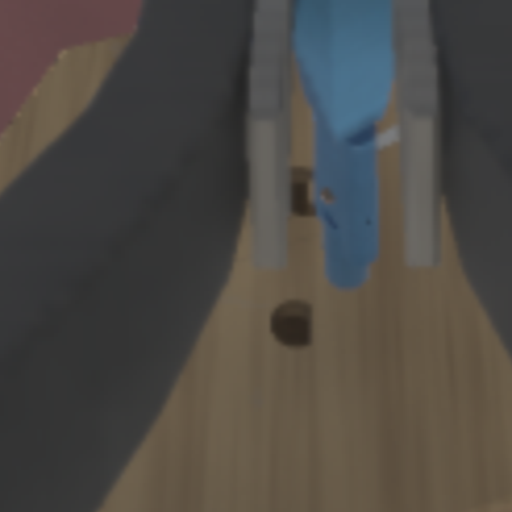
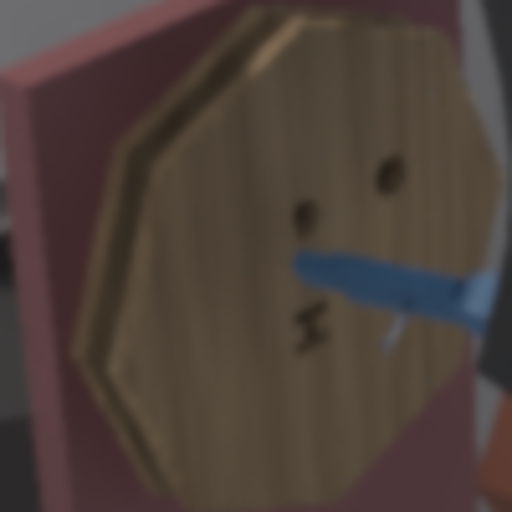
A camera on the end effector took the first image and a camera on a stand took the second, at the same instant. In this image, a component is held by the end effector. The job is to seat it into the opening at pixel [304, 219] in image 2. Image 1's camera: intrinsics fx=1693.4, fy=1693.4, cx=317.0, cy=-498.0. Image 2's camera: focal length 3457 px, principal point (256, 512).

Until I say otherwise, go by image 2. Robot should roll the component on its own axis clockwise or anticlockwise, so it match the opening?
clockwise
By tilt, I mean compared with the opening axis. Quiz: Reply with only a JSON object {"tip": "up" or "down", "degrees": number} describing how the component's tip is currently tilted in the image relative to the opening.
{"tip": "down", "degrees": 8}
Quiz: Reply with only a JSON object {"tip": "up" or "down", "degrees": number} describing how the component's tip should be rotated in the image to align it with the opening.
{"tip": "up", "degrees": 8}
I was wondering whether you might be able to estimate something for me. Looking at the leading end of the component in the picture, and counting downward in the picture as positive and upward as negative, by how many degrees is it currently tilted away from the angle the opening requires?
+8°
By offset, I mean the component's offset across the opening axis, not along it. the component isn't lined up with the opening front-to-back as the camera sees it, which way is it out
forward, toward the camera
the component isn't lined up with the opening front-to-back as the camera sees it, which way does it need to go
back, away from the camera
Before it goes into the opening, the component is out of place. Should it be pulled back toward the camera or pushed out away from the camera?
Pushed out
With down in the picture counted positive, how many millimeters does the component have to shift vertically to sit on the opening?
-5 mm
